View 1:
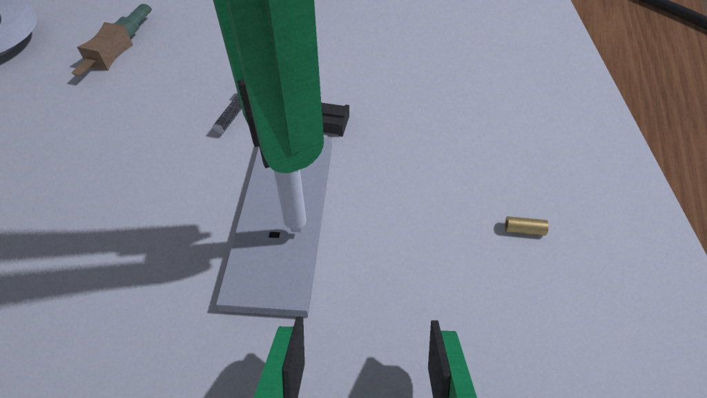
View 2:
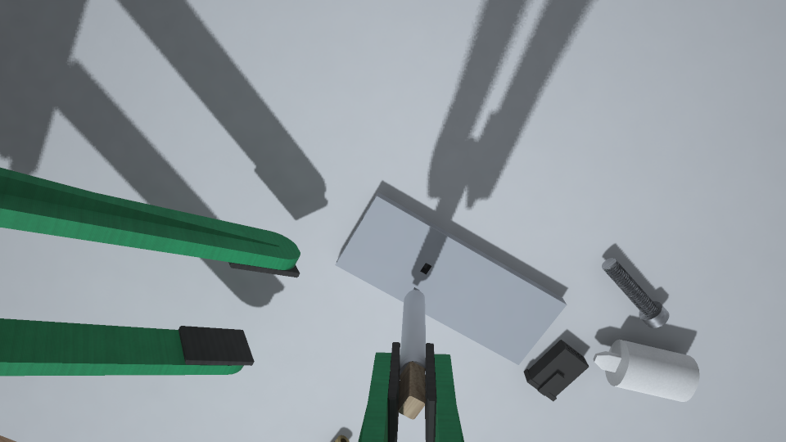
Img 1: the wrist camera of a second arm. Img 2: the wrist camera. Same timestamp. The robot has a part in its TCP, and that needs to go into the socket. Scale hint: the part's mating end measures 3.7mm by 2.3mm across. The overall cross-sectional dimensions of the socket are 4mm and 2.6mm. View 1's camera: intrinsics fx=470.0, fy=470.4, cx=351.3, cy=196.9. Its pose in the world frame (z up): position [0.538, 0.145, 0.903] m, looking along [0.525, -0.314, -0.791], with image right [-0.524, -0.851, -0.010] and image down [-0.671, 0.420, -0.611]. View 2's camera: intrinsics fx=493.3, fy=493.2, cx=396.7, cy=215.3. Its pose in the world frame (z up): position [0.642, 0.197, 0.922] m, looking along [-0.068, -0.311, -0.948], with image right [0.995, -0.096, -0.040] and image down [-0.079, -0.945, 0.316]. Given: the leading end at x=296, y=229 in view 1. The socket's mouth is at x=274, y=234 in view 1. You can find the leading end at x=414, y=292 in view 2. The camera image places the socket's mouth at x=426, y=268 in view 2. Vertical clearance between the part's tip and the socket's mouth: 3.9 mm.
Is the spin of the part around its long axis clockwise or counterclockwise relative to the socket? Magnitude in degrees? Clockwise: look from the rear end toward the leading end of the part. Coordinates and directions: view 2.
0.0°

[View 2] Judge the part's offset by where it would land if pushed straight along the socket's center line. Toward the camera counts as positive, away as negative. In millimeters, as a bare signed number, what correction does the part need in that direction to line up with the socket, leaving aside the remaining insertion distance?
7.8
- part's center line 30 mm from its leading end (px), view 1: x=288, y=178
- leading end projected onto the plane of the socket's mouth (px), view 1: x=297, y=235
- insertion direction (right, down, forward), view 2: [0.04, -0.32, 0.95]
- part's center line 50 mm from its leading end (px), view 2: x=412, y=377

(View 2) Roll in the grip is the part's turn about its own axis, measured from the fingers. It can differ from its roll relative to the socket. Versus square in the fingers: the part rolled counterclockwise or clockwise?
clockwise

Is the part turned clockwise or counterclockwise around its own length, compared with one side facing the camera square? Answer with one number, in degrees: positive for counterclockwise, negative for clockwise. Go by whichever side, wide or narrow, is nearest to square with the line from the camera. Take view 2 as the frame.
-29.8
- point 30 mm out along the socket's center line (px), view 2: x=427, y=308
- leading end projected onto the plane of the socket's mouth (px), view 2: x=414, y=287
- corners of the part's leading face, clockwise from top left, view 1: x=292, y=226, x=301, y=227, x=301, y=232, x=291, y=232

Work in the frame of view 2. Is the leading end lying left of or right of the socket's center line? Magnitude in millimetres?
left, 4.4 mm

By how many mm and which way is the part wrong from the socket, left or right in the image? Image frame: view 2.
4.4 mm left
